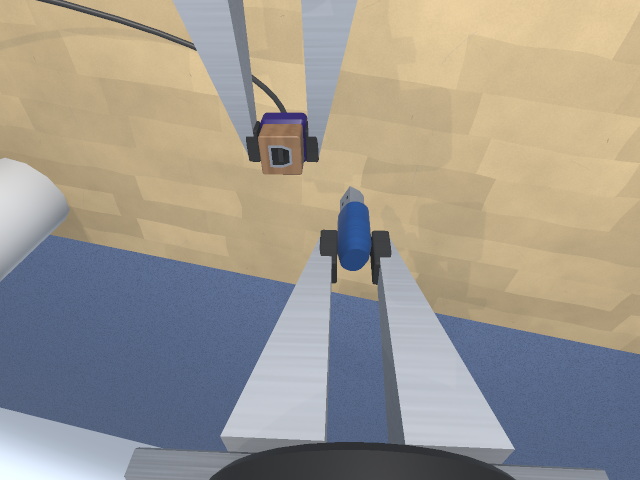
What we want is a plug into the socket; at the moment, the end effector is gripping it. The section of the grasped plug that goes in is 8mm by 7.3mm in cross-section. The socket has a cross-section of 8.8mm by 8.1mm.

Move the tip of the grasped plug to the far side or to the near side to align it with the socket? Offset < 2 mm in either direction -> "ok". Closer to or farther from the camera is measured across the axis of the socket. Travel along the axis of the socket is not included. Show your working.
Leading end at (352, 196), socket at (280, 156)
Gap along the axis ≈ 23.3 mm
Pushed straight in, it lands at (351, 167)
Its miss has a component of 2.4 px to the far side
Scale that way ≈ 1.93 px/mm
Offset = 2.4 / 1.93 = 1.2 mm
=> ok

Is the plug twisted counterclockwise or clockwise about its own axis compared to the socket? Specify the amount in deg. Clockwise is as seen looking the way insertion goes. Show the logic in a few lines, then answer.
Across its leading end, its midline runs from (344, 192) to (360, 199)
Matched to the socket, that would run from (343, 196) to (361, 196)
So it's rolled about 29° clockwise
=> Clockwise, 29°

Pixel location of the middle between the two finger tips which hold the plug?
(354, 240)

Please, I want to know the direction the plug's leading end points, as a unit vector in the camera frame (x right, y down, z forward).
[0.05, -0.66, 0.75]
